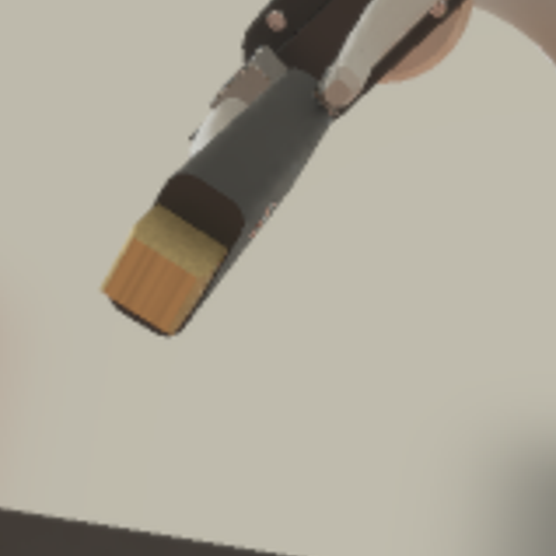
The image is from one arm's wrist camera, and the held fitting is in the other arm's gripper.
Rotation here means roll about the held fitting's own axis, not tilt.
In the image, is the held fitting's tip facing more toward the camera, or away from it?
Toward
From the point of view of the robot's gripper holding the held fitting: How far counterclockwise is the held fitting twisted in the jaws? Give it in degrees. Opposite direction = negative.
-14
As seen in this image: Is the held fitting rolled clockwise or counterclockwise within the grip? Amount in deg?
Counterclockwise, 14°
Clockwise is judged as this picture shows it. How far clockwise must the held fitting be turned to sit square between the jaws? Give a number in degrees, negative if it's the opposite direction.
14
